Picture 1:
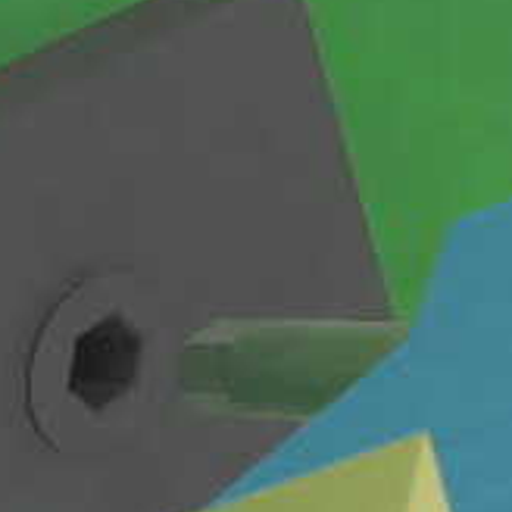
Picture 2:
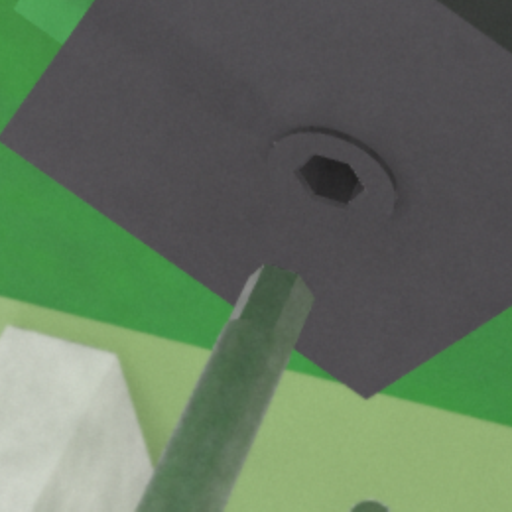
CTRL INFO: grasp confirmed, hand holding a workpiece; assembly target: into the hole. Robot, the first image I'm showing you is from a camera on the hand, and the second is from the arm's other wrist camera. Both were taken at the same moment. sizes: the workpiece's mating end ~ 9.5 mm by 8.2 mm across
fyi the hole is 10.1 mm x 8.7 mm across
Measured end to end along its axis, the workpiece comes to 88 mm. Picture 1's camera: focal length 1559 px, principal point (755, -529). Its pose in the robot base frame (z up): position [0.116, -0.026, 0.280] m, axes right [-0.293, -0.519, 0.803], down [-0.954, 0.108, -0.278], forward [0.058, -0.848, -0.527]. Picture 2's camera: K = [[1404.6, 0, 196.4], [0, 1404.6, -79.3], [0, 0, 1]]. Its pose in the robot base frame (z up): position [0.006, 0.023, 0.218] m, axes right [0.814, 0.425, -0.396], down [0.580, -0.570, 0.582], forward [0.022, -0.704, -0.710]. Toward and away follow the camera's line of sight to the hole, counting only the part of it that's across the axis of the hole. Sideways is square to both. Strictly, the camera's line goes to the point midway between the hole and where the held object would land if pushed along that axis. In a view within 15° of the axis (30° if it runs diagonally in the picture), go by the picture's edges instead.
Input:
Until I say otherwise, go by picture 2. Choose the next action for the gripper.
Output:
It's lined up and straight, so guide it straight in.
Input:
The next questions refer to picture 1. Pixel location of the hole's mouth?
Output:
(106, 362)
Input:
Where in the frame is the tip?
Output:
(205, 366)
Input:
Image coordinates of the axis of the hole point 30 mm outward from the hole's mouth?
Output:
(265, 368)
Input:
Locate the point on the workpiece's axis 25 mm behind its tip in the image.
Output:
(351, 371)
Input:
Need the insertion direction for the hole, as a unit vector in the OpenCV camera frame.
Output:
[-0.80, 0.28, 0.53]
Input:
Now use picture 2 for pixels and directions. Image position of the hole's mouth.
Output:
(330, 182)
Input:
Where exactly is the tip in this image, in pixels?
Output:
(283, 284)
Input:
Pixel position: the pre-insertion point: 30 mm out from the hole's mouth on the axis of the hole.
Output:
(254, 347)
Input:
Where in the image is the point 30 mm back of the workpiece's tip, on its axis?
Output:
(194, 476)
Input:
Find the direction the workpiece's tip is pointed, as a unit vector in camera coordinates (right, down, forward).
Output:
[0.40, -0.58, 0.71]
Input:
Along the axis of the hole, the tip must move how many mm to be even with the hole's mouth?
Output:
19 mm
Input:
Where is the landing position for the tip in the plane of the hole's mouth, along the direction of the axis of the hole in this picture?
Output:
(330, 182)
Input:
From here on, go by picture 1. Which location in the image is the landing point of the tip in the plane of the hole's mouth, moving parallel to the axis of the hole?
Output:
(106, 362)
